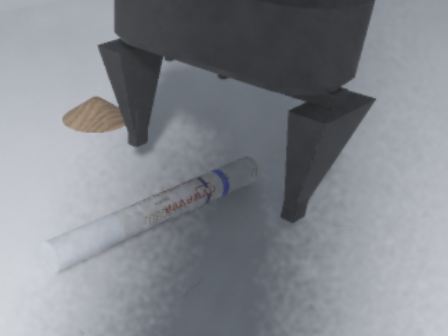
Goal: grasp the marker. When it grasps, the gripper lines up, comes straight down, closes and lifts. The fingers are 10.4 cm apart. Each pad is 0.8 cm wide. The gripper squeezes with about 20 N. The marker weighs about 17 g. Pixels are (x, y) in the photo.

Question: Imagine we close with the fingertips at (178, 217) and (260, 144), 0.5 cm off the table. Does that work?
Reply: No.
